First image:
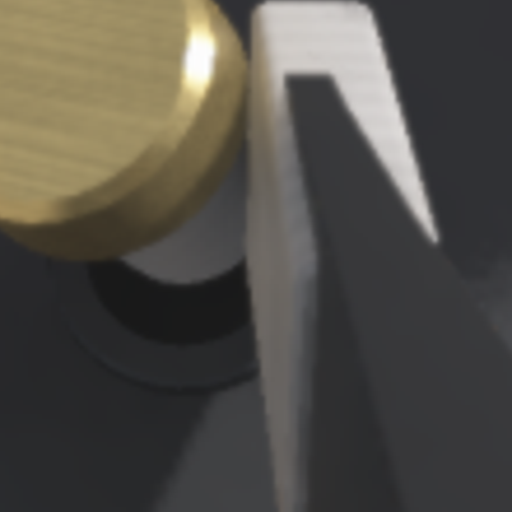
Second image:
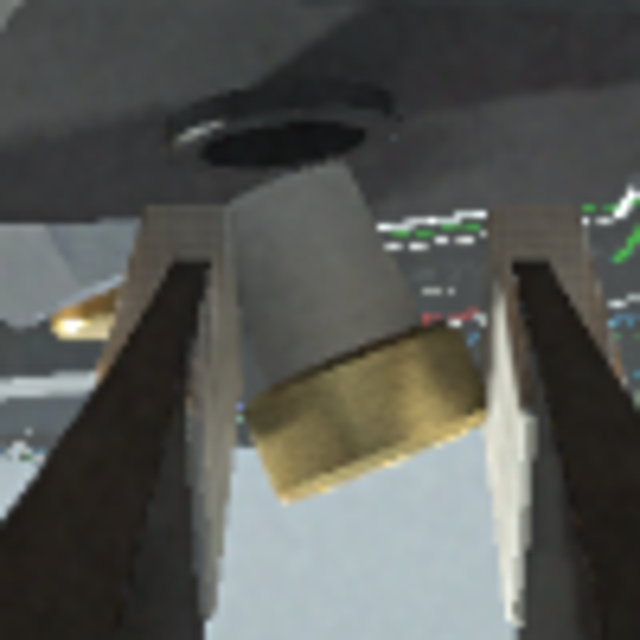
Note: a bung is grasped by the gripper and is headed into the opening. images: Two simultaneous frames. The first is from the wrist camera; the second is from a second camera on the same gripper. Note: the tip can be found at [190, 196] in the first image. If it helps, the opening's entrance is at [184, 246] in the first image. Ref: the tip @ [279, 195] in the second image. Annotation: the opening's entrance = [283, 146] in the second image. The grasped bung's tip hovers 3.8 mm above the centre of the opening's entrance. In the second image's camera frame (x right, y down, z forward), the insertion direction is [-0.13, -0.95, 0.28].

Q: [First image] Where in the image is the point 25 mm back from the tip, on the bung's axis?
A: [56, 65]
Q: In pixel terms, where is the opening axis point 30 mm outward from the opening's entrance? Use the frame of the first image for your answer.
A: [142, 91]
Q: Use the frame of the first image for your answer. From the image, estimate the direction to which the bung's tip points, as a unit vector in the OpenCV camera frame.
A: [0.38, 0.47, 0.80]
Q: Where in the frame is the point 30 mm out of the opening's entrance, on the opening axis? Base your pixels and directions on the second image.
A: [324, 488]
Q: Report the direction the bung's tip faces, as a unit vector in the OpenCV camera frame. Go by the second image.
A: [-0.38, -0.89, 0.24]
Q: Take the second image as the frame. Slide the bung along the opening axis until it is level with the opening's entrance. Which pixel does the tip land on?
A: [275, 154]
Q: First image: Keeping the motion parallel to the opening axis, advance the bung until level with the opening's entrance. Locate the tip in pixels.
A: [194, 213]
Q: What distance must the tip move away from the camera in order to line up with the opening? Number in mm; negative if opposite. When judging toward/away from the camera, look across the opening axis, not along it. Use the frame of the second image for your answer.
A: -2.5
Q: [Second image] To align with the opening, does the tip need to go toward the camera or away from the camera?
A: Toward
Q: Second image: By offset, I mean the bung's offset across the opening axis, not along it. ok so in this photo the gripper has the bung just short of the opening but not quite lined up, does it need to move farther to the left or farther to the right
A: farther to the right
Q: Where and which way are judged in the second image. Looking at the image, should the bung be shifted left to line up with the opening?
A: No
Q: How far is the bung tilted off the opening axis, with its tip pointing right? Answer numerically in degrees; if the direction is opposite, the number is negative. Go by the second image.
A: -15
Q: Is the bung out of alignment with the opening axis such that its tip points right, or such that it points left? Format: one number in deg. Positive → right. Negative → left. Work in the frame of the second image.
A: -15
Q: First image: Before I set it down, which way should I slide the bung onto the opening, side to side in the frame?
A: Left
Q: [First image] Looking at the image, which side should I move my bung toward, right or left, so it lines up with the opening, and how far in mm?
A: Left, 1.4 mm
